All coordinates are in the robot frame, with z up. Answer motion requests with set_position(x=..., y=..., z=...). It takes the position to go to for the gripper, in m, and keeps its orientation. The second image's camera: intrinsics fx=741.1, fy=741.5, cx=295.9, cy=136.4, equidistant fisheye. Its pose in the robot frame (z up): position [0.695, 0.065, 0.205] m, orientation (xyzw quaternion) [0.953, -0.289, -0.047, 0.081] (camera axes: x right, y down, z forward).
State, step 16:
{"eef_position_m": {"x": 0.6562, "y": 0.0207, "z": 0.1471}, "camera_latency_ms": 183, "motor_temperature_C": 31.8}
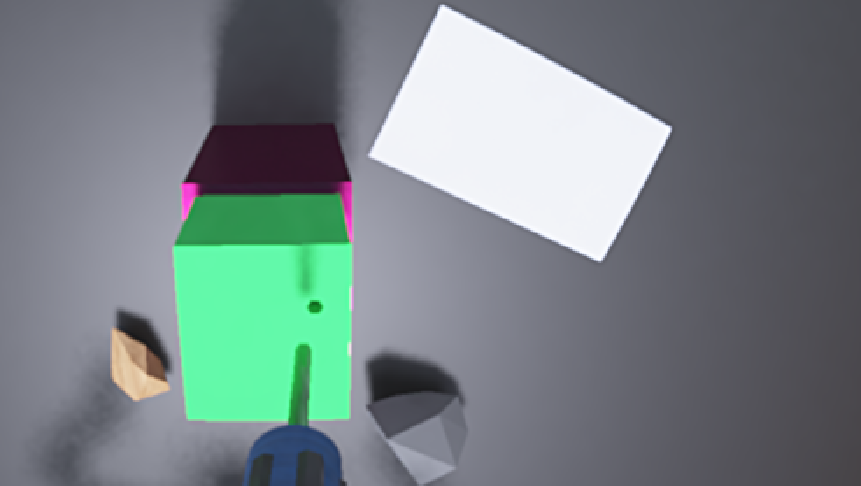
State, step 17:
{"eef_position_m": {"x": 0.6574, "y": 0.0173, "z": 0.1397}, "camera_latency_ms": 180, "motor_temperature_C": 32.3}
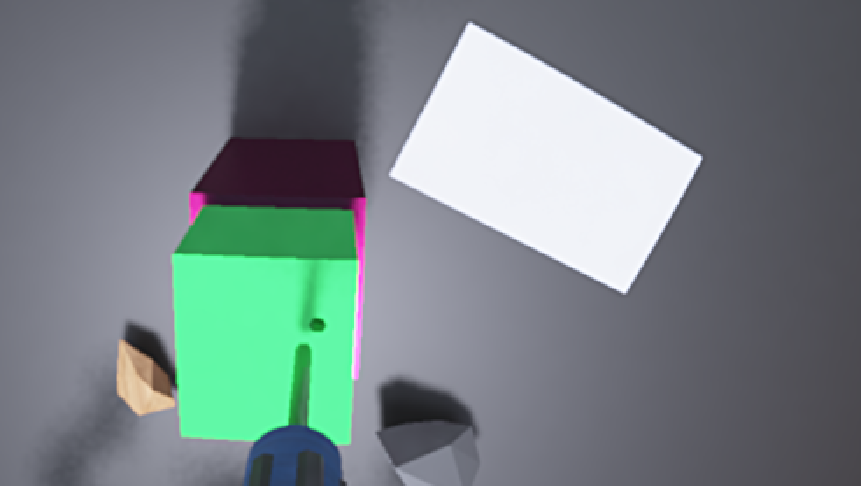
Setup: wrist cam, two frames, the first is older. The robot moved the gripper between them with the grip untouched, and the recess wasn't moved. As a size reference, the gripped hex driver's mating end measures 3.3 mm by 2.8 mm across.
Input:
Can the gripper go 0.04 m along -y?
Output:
set_position(x=0.6574, y=-0.0227, z=0.1397)

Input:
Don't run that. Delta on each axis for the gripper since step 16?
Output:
{"x": 0.0012, "y": -0.0034, "z": -0.0074}
